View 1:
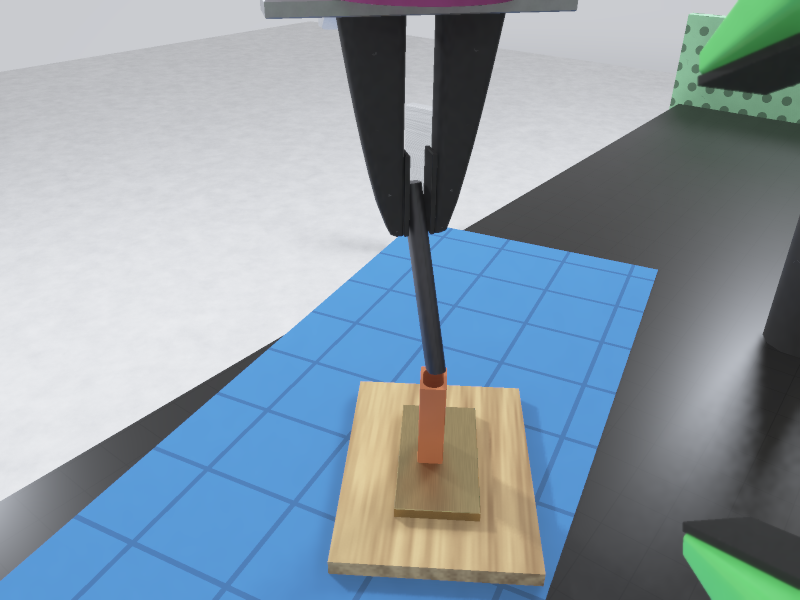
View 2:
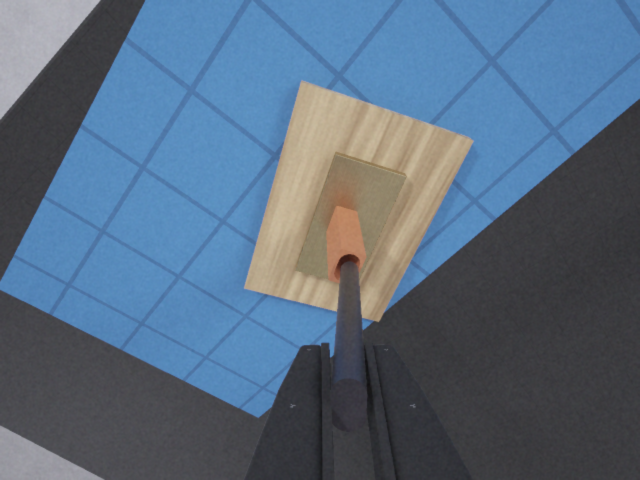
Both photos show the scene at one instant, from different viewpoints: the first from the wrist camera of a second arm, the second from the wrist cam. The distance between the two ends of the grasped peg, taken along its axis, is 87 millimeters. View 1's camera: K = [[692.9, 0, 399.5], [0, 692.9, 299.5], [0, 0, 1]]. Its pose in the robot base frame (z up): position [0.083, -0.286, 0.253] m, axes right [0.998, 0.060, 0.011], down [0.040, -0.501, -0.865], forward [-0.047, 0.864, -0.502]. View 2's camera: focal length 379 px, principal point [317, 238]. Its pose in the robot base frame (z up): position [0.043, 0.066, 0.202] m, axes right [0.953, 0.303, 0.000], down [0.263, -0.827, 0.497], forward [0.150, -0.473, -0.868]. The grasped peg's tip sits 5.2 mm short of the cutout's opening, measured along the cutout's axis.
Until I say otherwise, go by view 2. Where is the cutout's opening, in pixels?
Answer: [347, 268]
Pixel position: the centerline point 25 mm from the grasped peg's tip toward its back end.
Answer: [349, 297]
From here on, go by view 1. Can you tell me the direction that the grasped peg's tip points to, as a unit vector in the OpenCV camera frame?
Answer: [0.14, 0.95, 0.26]
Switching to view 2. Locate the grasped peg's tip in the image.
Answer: [349, 276]
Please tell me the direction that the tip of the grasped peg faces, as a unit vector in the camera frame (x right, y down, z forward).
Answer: [0.08, -0.23, 0.97]
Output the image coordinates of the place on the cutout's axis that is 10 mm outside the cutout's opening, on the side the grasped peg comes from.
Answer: [348, 281]
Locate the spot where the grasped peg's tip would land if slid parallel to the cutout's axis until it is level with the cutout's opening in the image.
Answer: [348, 269]
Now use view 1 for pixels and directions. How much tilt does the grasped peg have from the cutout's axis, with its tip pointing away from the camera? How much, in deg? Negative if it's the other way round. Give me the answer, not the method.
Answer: -14.1
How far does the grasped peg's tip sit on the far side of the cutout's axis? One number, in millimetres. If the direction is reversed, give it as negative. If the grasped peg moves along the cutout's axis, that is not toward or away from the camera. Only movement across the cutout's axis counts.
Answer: 0
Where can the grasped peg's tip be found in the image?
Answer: [435, 369]
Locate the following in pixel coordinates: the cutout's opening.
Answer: [433, 377]
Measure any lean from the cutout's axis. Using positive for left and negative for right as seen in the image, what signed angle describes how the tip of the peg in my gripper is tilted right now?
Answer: -9.6°
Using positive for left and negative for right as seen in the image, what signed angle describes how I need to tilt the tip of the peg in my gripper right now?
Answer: 9.6°
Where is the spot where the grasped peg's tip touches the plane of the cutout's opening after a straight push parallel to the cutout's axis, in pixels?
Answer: [435, 378]
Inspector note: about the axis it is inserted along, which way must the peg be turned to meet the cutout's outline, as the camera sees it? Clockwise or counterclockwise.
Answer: clockwise
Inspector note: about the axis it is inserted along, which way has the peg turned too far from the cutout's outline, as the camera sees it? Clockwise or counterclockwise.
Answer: counterclockwise
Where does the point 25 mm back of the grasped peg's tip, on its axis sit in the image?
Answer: [428, 318]
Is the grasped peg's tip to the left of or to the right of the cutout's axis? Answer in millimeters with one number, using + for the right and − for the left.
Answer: 1
